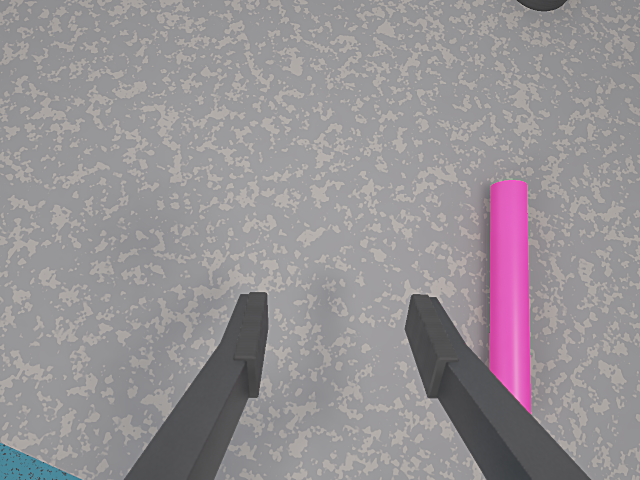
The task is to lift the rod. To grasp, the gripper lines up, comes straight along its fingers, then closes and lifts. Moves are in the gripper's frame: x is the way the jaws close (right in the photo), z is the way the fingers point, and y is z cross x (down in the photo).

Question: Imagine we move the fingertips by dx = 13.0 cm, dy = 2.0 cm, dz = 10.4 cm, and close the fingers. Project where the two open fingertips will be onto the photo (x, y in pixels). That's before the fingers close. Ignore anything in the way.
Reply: (473, 238) and (551, 239)

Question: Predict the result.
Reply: It's held firmly, and lifts cleanly.
